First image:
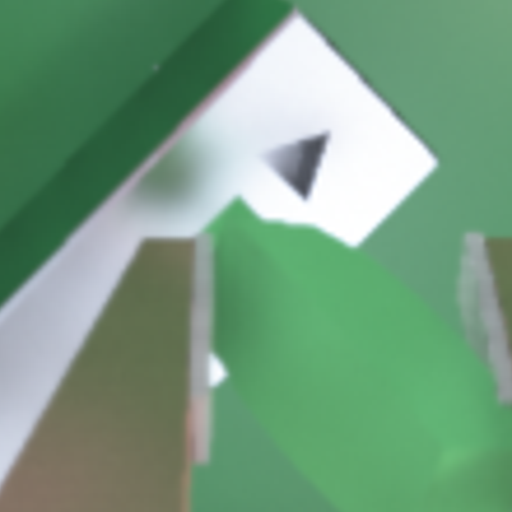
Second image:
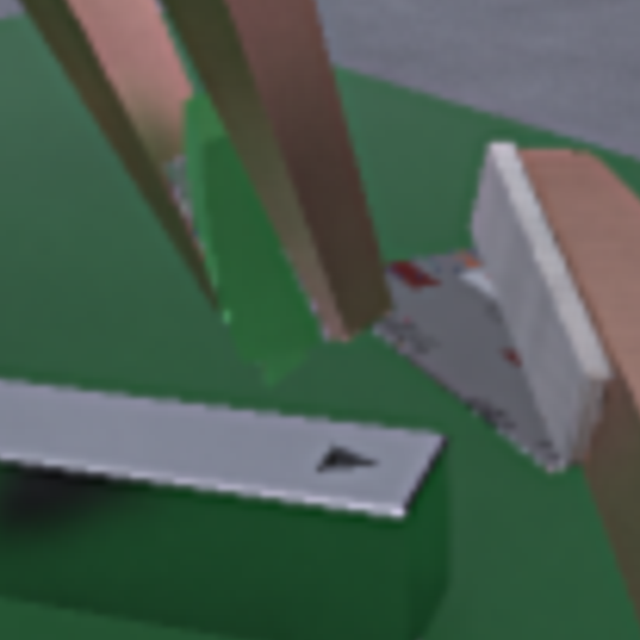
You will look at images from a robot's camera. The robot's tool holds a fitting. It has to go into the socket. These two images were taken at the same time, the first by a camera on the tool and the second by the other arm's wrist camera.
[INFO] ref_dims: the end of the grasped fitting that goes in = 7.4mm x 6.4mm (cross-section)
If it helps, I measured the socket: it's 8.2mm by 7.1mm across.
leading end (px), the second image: [277, 366]
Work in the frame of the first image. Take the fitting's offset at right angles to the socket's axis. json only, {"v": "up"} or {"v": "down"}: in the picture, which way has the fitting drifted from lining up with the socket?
{"v": "down"}
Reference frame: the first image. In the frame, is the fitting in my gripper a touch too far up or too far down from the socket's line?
down
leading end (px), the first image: [223, 231]
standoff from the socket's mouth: 10 mm
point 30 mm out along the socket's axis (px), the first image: [398, 252]
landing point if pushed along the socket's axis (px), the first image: [200, 203]
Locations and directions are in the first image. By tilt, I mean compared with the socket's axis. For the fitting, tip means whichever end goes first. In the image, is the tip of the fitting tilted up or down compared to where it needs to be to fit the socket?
up
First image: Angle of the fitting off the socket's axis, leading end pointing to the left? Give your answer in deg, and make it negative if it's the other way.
14
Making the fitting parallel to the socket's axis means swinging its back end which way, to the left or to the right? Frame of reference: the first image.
left
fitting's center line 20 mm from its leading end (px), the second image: [256, 248]
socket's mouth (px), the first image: [298, 163]
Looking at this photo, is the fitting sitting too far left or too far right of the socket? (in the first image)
It's sitting too far left.
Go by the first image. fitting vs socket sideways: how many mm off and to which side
10 mm, left
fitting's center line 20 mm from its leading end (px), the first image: [328, 346]
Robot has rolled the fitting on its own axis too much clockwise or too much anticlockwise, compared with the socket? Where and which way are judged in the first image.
anticlockwise
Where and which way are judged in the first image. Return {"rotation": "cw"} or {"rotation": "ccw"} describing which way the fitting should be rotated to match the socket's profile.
{"rotation": "cw"}
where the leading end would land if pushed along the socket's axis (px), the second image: [279, 436]
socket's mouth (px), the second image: [343, 460]
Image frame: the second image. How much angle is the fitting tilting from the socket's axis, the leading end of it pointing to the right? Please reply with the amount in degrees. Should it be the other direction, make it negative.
6
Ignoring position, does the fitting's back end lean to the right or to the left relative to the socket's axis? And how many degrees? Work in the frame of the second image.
6 degrees left
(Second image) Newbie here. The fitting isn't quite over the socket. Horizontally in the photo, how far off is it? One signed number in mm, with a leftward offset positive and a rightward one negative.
+8 mm
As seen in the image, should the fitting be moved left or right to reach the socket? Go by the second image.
Right
